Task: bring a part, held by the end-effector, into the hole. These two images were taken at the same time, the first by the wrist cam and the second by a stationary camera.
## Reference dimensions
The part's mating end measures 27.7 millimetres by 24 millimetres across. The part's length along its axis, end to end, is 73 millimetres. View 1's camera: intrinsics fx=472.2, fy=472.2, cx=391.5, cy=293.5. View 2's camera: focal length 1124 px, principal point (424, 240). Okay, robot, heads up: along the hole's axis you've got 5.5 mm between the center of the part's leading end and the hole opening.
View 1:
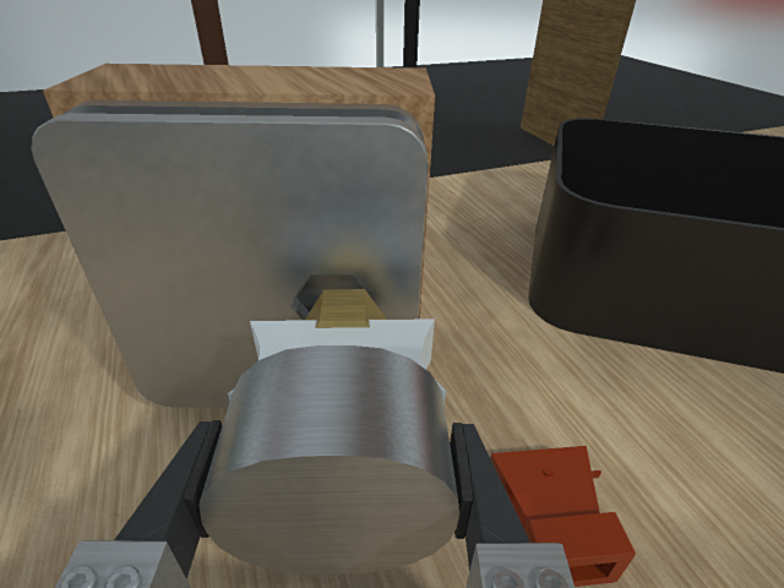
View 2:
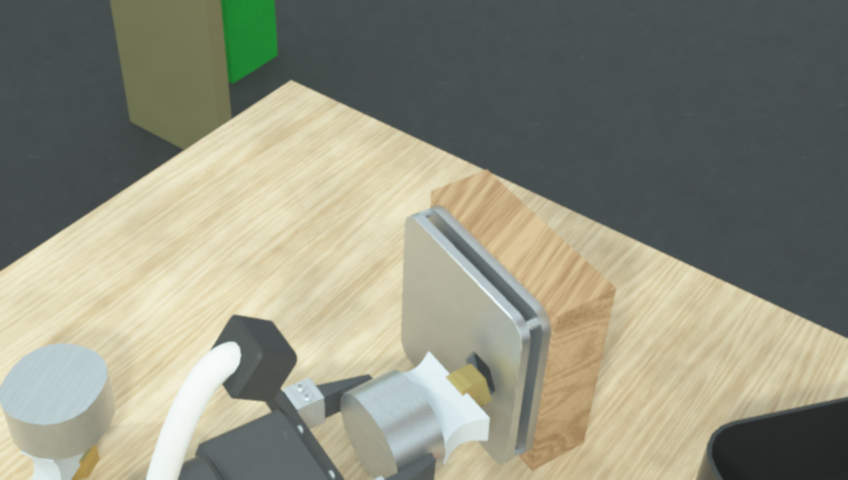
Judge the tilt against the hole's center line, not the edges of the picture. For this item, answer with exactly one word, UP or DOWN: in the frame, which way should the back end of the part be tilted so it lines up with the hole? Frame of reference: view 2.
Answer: UP

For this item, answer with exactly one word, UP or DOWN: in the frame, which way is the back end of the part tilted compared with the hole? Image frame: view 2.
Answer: DOWN

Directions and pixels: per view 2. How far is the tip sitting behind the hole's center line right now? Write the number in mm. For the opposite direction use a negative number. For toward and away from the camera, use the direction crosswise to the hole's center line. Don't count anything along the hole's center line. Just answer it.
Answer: -3.1

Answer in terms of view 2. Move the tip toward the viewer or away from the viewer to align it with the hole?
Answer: Away
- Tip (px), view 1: (346, 315)
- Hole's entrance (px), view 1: (332, 305)
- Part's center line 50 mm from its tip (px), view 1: (338, 437)
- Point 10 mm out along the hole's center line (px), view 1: (330, 323)
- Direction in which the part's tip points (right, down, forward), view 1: [-0.03, -0.62, 0.79]
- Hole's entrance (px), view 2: (480, 375)
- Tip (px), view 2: (477, 384)
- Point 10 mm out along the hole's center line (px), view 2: (465, 381)
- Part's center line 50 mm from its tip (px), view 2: (404, 423)
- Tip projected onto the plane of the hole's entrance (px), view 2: (485, 380)
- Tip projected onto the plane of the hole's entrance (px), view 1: (347, 305)

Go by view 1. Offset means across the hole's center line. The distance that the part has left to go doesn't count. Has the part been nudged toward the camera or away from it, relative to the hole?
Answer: Toward it

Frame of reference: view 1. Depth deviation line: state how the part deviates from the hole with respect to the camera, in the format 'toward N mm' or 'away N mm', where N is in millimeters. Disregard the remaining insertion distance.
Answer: toward 1.0 mm

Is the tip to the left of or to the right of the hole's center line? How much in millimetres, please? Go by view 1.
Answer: Right, 5.2 mm

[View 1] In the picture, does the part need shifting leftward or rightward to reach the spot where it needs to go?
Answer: It needs shifting leftward.
